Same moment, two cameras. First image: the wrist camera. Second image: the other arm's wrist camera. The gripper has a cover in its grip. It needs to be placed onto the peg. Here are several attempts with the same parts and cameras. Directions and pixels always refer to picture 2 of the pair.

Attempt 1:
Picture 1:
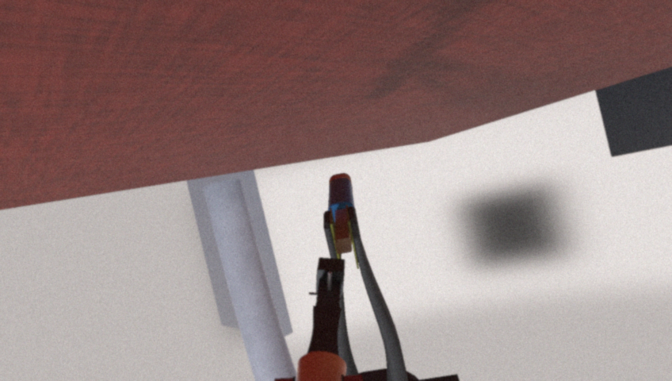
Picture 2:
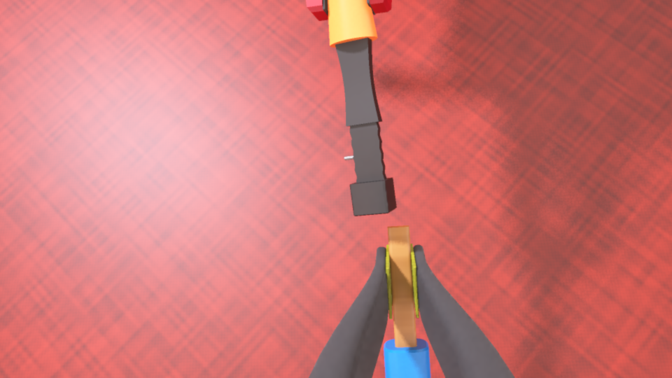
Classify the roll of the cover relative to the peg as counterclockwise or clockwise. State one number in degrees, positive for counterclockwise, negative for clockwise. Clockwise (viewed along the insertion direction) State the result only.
-14
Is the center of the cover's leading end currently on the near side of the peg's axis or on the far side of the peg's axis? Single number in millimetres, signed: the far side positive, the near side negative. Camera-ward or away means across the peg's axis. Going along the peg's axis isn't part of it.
-6.5
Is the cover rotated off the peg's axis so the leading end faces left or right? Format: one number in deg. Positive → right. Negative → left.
4
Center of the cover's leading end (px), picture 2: [375, 212]
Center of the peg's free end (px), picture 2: [398, 226]
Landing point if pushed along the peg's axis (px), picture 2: [376, 229]

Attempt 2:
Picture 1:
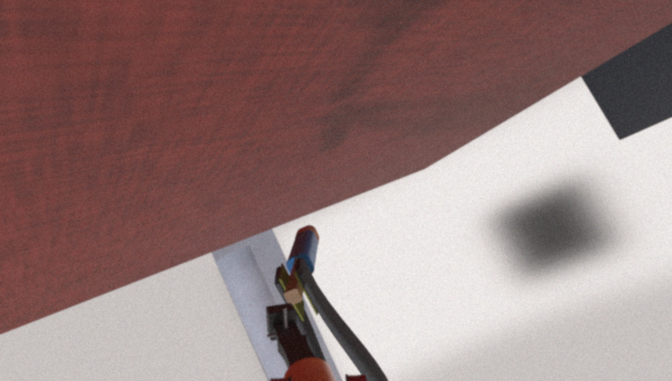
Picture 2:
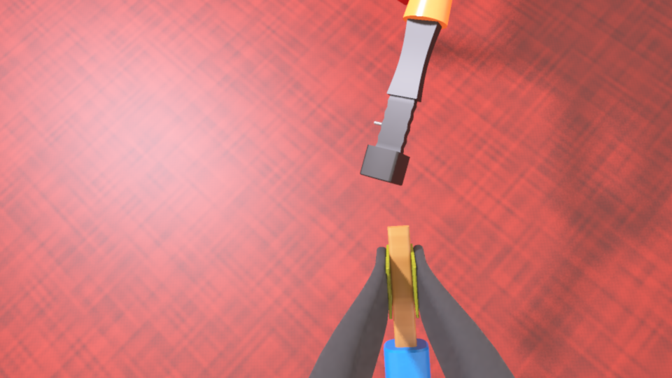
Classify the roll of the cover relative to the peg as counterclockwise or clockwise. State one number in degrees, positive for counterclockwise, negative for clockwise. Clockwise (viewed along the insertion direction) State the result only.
-22
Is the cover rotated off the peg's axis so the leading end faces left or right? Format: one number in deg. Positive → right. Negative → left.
-19
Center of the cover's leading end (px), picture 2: [381, 180]
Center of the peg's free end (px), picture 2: [398, 226]
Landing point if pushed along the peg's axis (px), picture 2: [384, 227]

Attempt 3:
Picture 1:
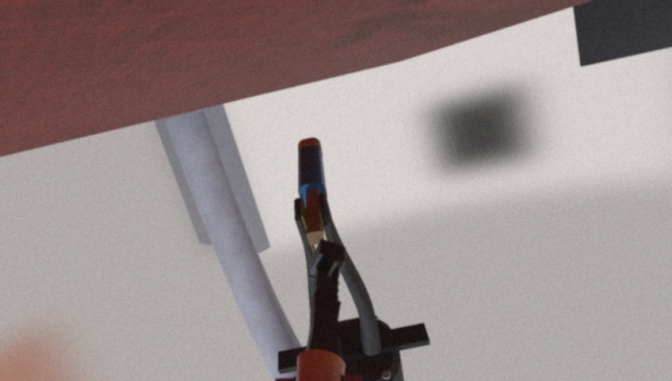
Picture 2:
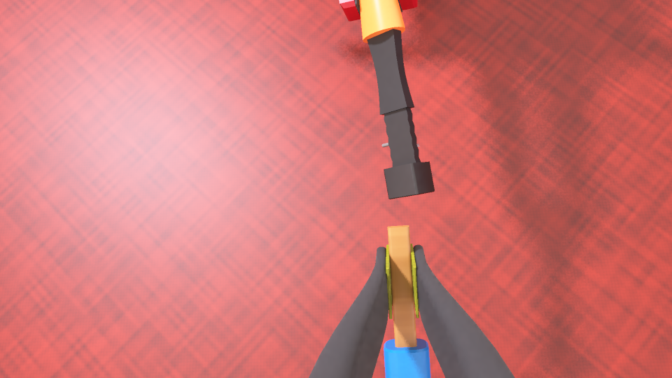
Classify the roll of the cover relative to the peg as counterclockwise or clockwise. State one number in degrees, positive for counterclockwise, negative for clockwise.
-34
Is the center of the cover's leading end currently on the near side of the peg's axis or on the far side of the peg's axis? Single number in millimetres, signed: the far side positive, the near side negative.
-1.1
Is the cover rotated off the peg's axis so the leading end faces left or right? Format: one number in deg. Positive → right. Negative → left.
6
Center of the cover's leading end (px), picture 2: [411, 195]
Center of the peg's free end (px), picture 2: [398, 226]
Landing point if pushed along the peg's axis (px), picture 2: [413, 225]

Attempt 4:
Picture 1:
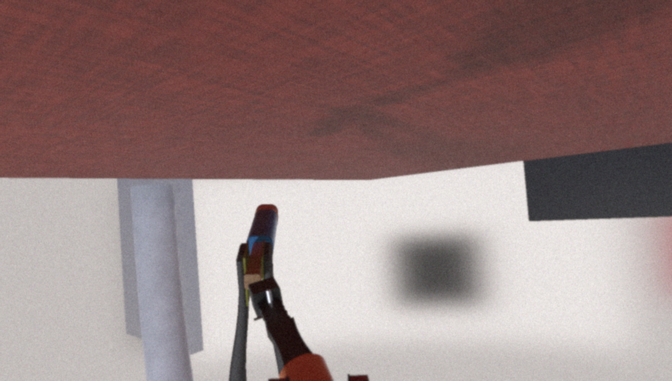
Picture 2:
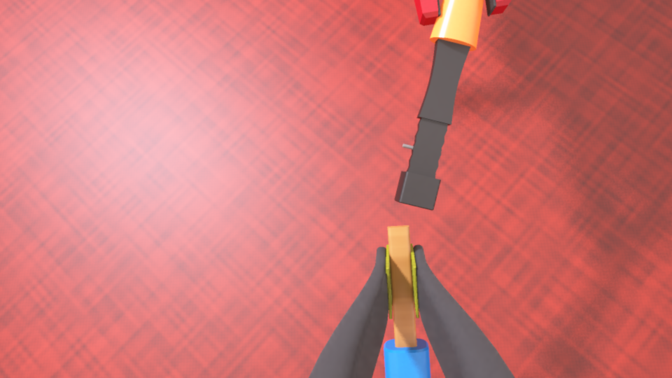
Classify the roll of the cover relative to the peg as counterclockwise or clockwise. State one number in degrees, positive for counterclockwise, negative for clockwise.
8
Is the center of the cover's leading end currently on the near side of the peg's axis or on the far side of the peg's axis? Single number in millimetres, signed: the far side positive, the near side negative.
-1.2
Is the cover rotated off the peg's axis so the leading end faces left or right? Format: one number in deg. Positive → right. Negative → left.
-17
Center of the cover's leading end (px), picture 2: [413, 205]
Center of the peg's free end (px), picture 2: [398, 226]
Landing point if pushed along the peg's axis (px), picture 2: [414, 225]

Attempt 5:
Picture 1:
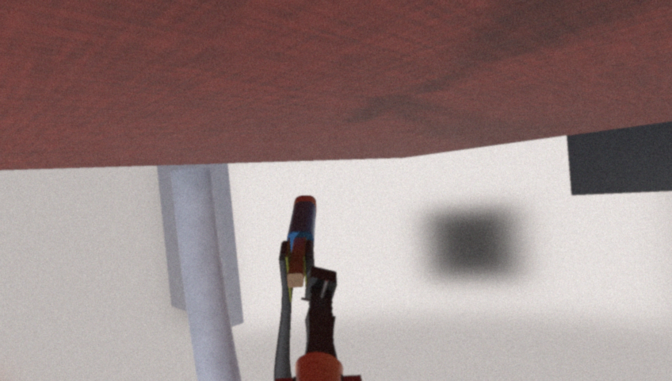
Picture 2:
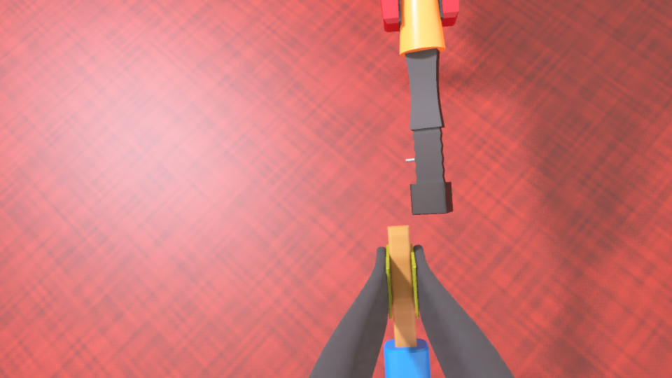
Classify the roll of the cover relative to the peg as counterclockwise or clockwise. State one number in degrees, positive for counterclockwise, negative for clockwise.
-17
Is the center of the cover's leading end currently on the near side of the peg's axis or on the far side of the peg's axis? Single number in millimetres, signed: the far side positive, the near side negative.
2.4
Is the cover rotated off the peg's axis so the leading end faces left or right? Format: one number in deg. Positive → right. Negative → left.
0
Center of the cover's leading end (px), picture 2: [432, 213]
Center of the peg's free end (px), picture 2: [398, 226]
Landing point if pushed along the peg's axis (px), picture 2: [433, 224]

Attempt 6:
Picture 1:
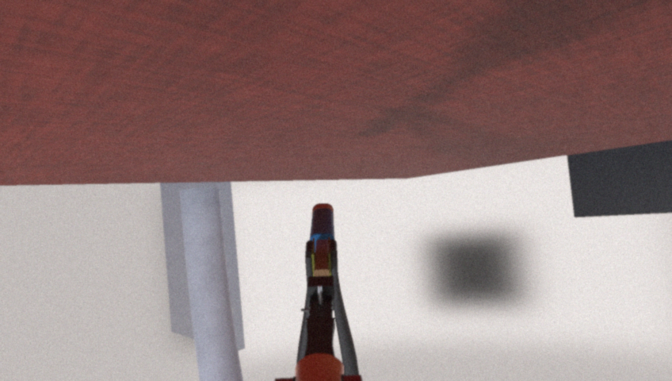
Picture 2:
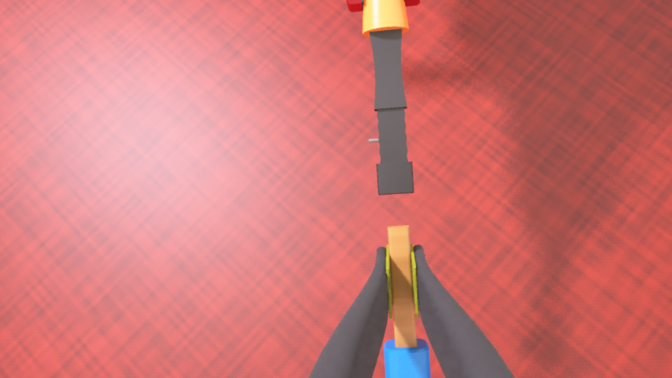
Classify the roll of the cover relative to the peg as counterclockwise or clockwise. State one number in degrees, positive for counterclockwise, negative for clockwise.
0
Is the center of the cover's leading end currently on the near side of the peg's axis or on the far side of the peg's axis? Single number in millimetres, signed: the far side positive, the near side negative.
0.0
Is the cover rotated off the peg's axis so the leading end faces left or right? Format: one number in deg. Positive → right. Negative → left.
0
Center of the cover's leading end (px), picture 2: [396, 194]
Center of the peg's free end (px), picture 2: [398, 226]
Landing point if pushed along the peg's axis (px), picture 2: [398, 226]
